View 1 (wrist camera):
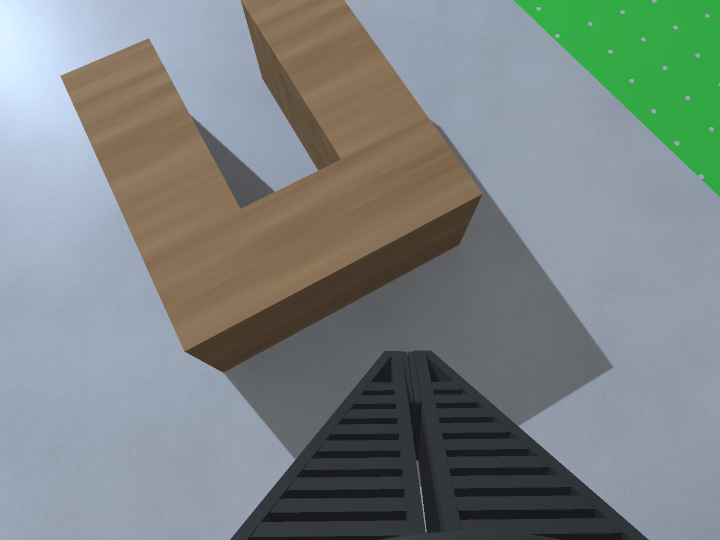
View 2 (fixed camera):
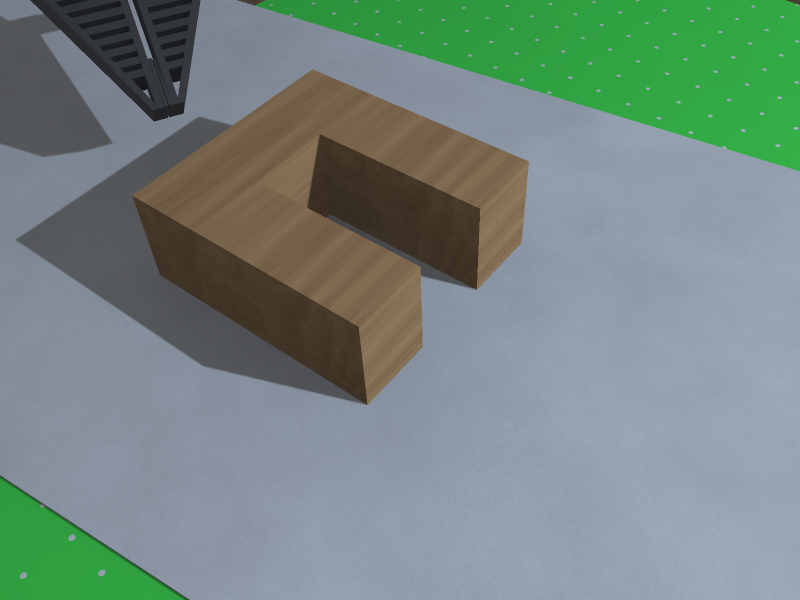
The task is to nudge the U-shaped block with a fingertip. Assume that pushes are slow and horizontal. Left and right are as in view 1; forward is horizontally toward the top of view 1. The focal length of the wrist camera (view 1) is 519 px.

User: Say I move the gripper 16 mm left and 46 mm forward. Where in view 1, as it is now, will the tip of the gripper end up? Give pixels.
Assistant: (339, 201)

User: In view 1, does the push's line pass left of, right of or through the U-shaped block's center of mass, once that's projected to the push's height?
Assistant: Right of it

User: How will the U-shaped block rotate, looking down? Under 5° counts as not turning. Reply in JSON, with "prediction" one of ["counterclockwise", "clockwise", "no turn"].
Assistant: {"prediction": "counterclockwise"}

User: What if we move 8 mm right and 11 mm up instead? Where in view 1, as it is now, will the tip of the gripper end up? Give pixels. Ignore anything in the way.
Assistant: (446, 373)

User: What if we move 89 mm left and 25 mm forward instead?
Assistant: (48, 279)
